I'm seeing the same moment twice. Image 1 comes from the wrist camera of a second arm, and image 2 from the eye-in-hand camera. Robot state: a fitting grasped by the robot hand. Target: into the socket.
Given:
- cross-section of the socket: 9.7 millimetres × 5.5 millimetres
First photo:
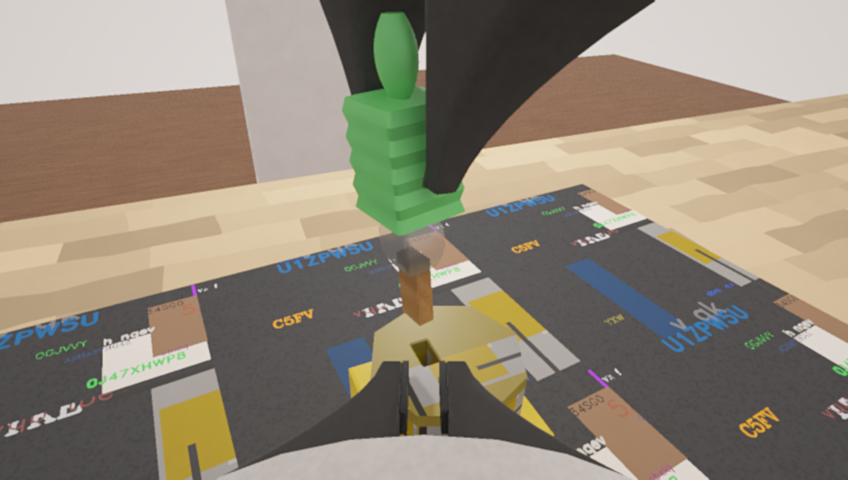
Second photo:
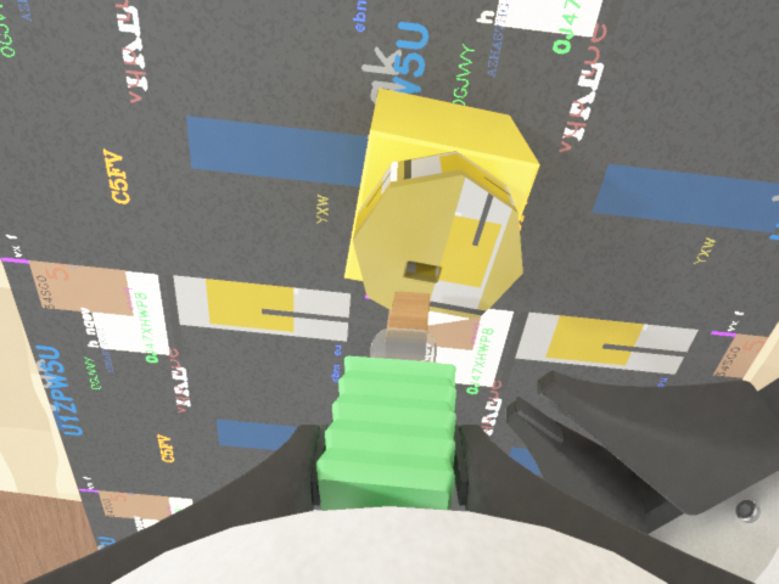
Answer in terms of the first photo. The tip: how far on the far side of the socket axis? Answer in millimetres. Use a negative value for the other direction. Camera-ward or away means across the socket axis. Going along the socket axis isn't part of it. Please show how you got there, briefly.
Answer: The first photo: tip at [418, 315], socket at [425, 352]
The second photo: tip at [412, 299], socket at [422, 273]
Let g be the gap along the axis, d the offset away from the first photo's camera, and s the offset to the right in the first photo
s ≈ -2.3 mm
In the first photo it looks 10.2 mm out along the axis: 0.71 g + 0.71 d + 0.01 s = 10.2
In the second photo it looks 6.6 mm out along the axis: 0.51 g - 0.55 d - 0.66 s = 6.6
Solving: g = 12.3 mm, d = 2.1 mm
Answer: 2.1
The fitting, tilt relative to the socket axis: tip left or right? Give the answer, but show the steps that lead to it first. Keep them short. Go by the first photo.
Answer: Tip at [418, 315]
50 mm back along its center line: [403, 145]
If it were straight, that would be at [420, 148]
The difference has a component of 17.4 px left
At about 4.3 px/mm, that's 17.4 / 4.3 = 4.0 mm
Its back end leans asin(4.0 / 50) = 5° that way, so its tip points right
Answer: Right
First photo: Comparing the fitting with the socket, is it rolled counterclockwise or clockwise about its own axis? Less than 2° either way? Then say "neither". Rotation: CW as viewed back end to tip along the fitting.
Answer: Counterclockwise
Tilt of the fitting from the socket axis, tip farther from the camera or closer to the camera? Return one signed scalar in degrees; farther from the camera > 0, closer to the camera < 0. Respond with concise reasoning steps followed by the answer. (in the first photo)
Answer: If it were straight, the fitting would be seen about 49° from end-on
It's seen about 52° from end-on
Its back end leans 52 - 49 = 3° farther from the camera, so its tip points closer to the camera
Answer: -3
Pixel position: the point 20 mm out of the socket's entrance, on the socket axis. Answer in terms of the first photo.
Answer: [426, 298]
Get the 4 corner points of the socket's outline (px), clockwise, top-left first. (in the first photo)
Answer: [410, 343], [426, 339], [440, 360], [423, 366]
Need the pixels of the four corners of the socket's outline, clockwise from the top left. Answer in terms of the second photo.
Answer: [407, 261], [442, 267], [437, 284], [403, 278]
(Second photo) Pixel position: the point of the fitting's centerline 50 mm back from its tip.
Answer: [390, 461]
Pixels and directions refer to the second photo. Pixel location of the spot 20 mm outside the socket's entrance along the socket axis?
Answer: [425, 315]
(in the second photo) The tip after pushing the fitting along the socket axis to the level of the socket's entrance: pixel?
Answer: [411, 275]
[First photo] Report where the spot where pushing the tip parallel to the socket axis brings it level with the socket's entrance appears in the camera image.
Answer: [417, 346]
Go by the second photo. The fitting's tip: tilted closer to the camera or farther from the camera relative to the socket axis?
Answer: Closer
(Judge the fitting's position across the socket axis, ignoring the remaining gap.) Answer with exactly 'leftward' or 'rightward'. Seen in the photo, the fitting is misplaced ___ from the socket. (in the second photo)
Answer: leftward
